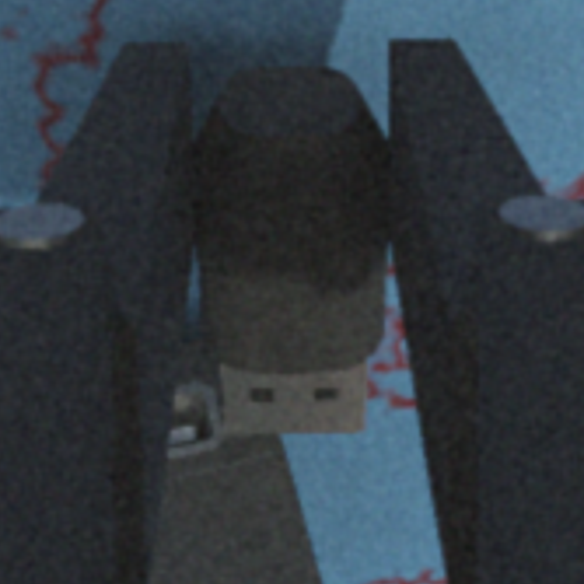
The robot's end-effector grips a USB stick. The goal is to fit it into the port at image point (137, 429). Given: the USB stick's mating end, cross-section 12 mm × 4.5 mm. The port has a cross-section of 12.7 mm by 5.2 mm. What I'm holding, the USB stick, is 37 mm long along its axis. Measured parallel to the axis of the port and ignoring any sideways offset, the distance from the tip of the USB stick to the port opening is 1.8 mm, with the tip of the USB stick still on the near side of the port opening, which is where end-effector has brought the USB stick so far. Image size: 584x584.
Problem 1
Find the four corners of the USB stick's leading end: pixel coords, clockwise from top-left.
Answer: (225, 391), (363, 389), (365, 434), (224, 436)
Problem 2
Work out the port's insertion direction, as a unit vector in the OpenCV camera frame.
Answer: [0.01, 0.78, 0.63]
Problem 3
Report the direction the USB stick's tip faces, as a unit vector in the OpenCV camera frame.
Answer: [0.01, 0.78, 0.63]
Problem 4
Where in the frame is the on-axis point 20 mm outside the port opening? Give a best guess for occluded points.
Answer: (119, 279)
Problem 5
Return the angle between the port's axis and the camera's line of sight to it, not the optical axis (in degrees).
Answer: 35°
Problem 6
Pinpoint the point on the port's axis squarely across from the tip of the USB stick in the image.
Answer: (135, 417)
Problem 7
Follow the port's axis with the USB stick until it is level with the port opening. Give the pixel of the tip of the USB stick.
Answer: (294, 425)
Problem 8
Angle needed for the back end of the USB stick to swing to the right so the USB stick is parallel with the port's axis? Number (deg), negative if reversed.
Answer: 0
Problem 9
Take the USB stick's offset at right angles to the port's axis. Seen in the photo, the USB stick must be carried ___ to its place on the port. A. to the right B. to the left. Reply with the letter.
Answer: B
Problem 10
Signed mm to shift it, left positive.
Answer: 13.6 mm
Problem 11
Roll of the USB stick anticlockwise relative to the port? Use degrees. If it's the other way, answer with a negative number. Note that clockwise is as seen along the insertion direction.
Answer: -13
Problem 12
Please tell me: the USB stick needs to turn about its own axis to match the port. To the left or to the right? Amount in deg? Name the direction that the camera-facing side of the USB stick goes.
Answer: Right, 13°
